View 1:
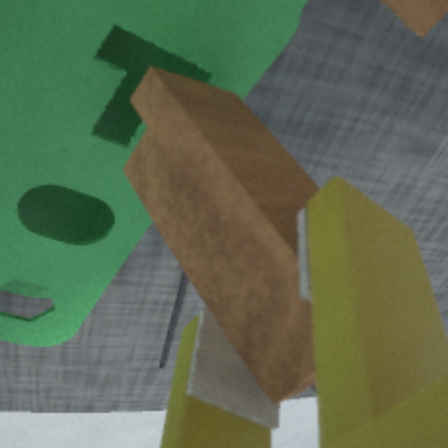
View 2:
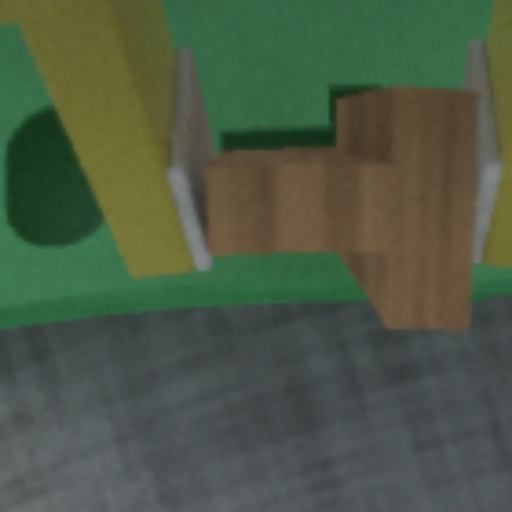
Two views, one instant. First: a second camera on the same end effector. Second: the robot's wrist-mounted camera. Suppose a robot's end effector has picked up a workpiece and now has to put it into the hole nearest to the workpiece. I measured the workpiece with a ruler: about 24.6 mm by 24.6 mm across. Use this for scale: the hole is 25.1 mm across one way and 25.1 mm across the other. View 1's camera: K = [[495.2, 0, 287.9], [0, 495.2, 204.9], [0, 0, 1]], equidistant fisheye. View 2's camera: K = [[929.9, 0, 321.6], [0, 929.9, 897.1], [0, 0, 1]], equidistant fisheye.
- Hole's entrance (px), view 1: (136, 97)
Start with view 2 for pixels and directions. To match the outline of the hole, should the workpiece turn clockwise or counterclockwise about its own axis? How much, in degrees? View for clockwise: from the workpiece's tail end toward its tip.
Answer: 0°
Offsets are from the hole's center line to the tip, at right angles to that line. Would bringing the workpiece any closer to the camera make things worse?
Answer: Yes
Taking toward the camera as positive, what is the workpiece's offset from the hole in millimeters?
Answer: 6.6 mm
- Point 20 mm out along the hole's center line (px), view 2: (304, 109)
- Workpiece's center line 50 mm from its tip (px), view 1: (306, 320)
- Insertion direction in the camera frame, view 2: [-0.02, -0.45, 0.89]
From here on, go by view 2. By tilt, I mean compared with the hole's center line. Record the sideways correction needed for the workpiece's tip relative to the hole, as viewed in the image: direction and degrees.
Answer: Right, 3°
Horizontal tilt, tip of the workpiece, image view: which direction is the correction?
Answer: Right
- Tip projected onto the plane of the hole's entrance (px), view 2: (305, 189)
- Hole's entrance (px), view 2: (303, 153)
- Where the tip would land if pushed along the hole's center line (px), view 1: (162, 108)
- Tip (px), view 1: (165, 127)
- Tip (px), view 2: (305, 175)
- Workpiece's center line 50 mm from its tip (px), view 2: (335, 201)
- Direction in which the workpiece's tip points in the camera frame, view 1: [-0.57, -0.70, 0.43]
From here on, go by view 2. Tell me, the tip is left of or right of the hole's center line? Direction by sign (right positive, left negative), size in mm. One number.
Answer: 0.3
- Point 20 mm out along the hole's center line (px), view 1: (143, 152)
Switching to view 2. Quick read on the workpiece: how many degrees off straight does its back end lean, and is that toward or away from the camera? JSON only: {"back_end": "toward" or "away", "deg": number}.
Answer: {"back_end": "toward", "deg": 21}
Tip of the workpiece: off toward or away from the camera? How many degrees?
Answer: Away, 21°
